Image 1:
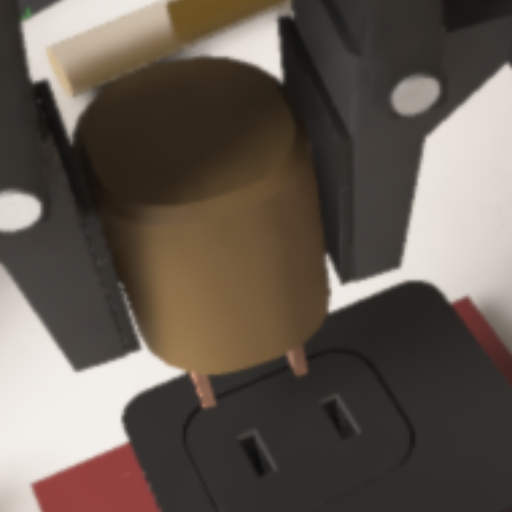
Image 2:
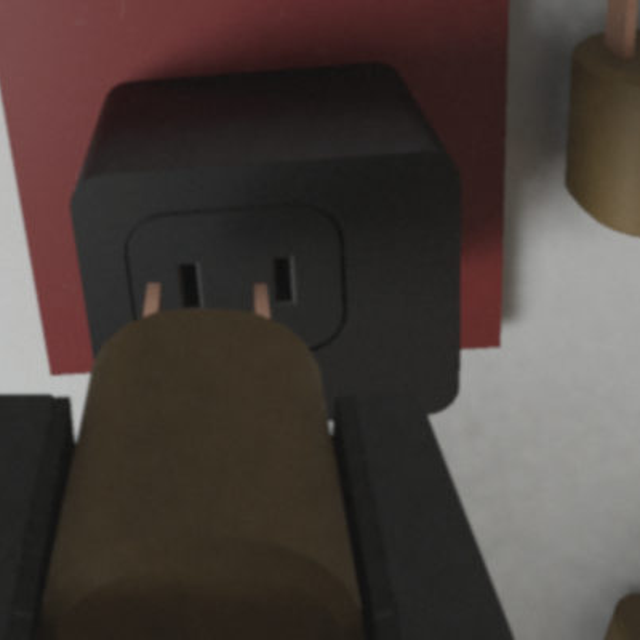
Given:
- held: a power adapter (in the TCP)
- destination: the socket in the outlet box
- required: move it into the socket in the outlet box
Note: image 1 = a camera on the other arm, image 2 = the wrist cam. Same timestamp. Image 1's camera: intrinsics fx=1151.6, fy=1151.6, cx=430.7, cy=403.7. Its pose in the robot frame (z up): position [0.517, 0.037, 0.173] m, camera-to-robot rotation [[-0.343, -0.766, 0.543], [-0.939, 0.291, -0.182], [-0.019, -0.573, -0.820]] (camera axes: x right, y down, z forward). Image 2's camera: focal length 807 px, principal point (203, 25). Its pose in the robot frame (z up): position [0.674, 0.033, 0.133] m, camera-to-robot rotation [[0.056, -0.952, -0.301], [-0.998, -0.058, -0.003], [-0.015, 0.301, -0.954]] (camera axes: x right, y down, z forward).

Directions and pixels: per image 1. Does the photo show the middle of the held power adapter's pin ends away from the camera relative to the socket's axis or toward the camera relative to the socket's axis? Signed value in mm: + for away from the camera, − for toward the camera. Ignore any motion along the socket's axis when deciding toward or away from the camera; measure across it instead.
4.1
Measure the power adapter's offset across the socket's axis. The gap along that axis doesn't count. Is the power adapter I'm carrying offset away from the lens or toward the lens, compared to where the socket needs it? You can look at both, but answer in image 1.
It's offset away from the lens.
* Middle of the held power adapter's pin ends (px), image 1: (249, 374)
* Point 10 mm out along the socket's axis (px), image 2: (239, 333)
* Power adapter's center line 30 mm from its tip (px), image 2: (203, 523)
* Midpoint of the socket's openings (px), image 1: (298, 435)
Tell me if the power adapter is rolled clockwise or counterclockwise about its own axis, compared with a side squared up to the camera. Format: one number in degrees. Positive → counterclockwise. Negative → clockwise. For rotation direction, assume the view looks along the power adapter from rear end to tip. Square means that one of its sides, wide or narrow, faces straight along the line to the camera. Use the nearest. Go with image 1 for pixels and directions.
7.1
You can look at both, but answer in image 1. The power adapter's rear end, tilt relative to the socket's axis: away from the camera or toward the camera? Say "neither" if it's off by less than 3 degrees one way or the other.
neither
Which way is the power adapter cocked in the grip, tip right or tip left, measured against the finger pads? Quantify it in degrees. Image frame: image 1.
Right, 0.9 degrees
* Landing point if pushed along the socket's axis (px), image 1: (260, 419)
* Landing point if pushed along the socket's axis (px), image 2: (207, 254)
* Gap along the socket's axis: 10.6 mm
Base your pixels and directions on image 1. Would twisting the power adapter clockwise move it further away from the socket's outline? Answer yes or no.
Yes
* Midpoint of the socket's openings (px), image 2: (237, 284)
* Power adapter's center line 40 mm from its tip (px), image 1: (193, 147)
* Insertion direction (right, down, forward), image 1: [0.02, 0.57, 0.82]
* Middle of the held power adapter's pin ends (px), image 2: (207, 303)
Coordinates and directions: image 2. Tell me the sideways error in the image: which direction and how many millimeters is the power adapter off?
Left, 3.9 mm
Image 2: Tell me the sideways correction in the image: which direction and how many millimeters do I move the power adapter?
Right, 3.9 mm
